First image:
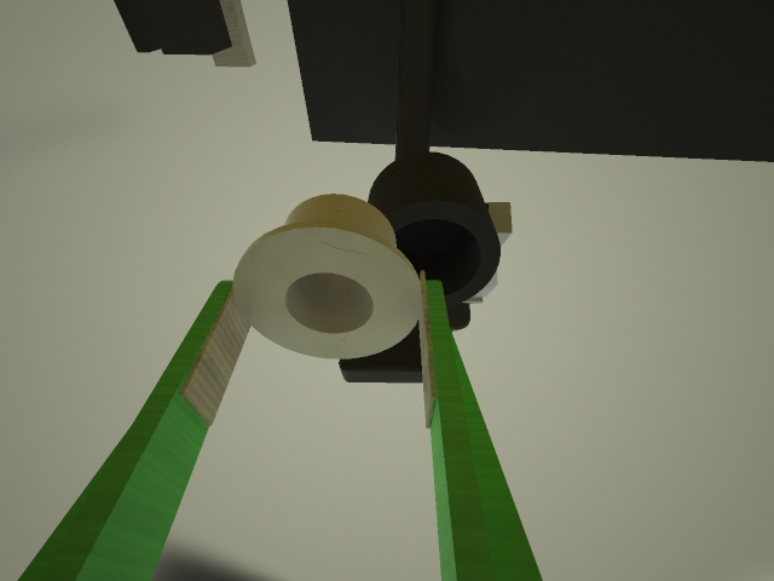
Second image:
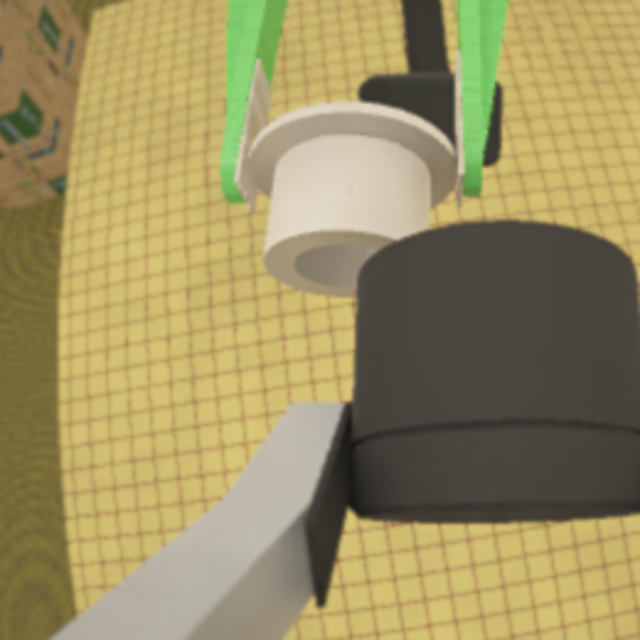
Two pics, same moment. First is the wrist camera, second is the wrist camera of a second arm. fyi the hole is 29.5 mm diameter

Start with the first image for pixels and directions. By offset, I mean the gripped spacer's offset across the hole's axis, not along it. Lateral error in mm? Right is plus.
-24.3 mm
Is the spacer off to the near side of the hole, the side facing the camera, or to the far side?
near
